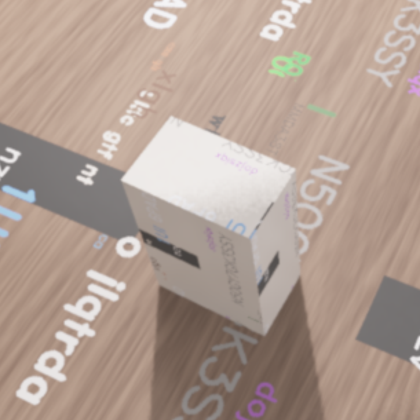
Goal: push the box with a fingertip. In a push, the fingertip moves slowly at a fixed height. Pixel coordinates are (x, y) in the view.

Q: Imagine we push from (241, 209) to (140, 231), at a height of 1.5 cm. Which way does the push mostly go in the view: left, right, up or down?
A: left

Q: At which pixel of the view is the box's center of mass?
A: (220, 232)

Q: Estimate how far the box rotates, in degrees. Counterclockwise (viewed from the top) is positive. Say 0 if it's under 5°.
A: 21
